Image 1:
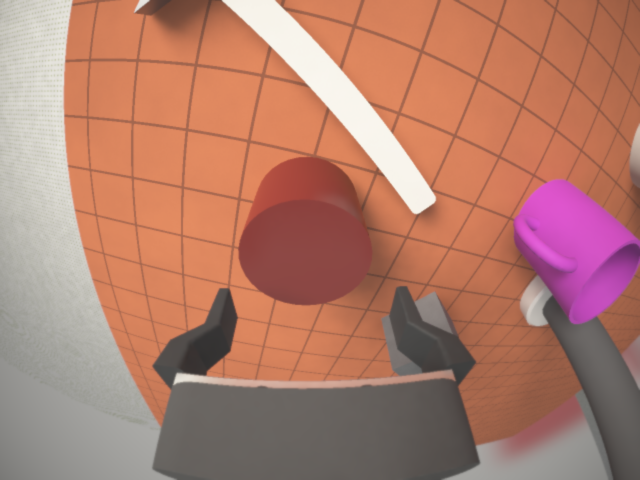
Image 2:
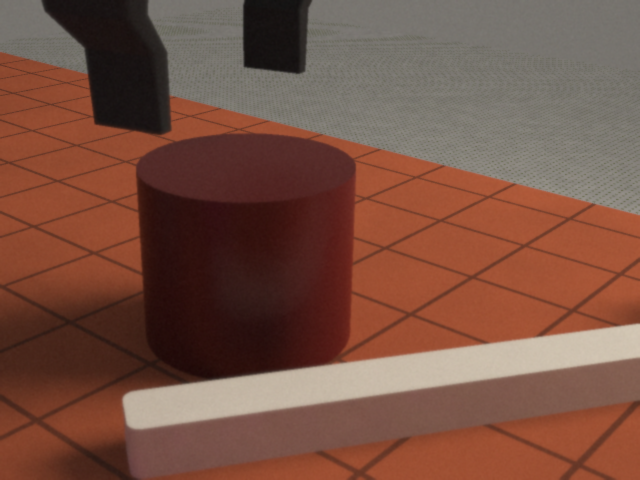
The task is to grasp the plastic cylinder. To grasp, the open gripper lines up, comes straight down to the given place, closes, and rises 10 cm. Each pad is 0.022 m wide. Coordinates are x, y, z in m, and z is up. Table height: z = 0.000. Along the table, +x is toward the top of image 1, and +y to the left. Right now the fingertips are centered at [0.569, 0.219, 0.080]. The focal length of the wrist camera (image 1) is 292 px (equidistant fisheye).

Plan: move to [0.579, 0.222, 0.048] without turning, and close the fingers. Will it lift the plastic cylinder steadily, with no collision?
Yes

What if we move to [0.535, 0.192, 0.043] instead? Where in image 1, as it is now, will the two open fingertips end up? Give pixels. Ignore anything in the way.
[295, 298] and [410, 295]

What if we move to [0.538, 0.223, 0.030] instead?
[251, 280] and [363, 279]

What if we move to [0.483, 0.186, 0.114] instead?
[308, 431] and [425, 421]

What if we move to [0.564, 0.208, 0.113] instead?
[247, 371] and [428, 364]

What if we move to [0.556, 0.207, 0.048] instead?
[268, 279] and [396, 277]

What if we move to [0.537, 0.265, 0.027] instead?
[195, 277] and [300, 278]

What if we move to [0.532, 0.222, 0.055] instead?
[248, 314] and [369, 313]

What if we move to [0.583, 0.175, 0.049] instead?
[323, 240] and [457, 239]
